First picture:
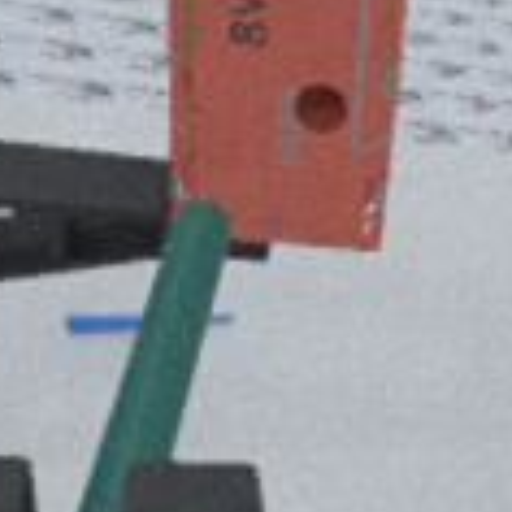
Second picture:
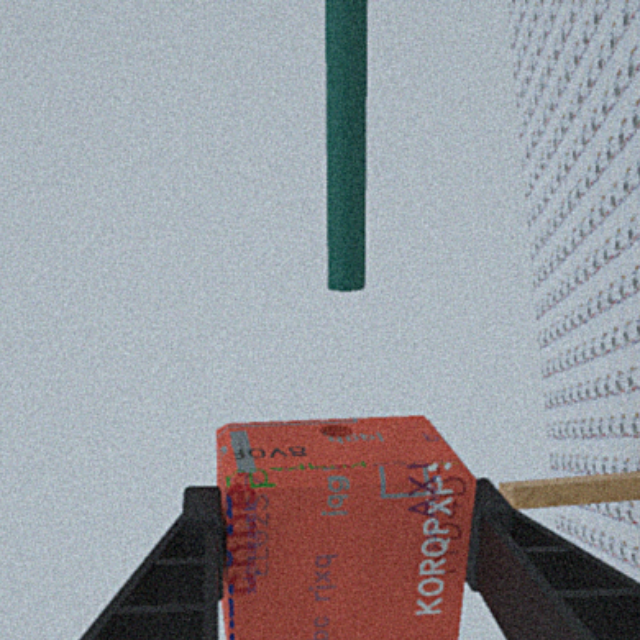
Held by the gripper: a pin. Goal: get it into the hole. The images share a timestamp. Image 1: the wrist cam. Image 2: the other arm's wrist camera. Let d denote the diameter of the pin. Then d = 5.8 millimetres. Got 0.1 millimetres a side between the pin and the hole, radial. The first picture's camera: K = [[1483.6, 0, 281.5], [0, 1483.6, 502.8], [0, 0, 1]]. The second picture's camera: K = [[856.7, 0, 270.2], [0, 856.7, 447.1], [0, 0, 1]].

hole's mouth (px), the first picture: (320, 109)
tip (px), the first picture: (203, 225)
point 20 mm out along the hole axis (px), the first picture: (301, 203)
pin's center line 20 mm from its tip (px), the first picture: (169, 340)
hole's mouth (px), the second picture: (336, 431)
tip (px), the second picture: (346, 287)
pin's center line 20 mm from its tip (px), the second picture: (346, 150)
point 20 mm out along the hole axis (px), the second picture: (340, 319)
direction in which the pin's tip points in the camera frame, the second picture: [0.03, 0.92, 0.39]
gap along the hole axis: 27.4 mm
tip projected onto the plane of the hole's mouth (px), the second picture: (339, 451)
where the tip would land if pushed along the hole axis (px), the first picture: (242, 92)
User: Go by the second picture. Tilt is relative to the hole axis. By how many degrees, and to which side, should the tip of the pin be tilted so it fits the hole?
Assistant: 2° to the left
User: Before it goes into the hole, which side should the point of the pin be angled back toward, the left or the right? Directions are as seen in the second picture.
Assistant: It should be angled back toward the left.
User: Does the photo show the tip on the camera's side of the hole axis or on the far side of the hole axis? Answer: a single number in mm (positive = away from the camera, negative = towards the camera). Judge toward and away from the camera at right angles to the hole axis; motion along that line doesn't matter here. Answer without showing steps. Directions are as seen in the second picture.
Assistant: -8.9
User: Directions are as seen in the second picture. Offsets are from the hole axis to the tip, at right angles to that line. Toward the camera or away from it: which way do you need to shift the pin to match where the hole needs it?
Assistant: Away
